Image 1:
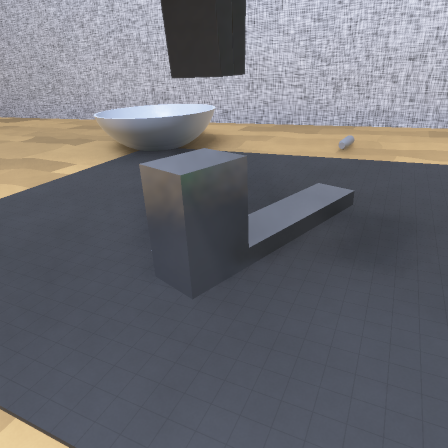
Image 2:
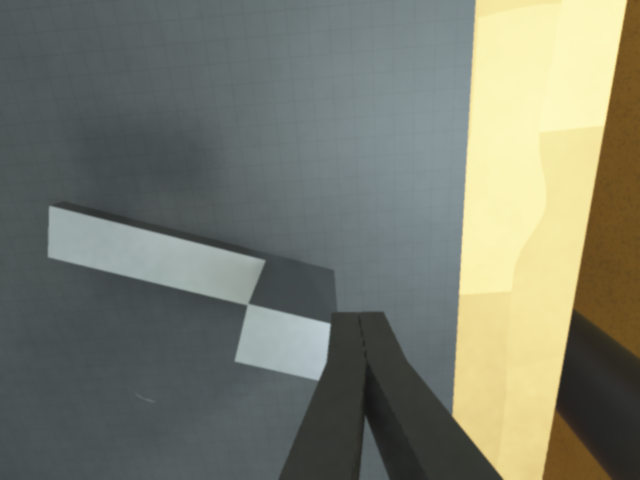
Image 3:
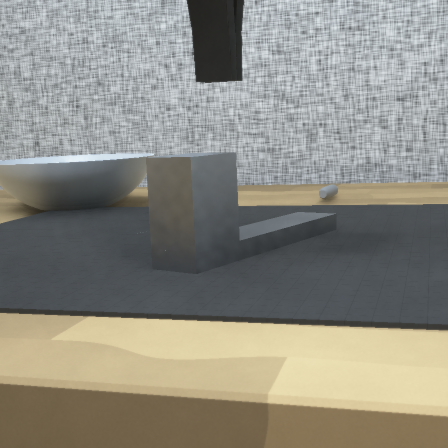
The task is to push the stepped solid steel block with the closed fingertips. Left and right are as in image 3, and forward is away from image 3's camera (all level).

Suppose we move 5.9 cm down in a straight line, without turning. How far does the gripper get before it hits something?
All the way
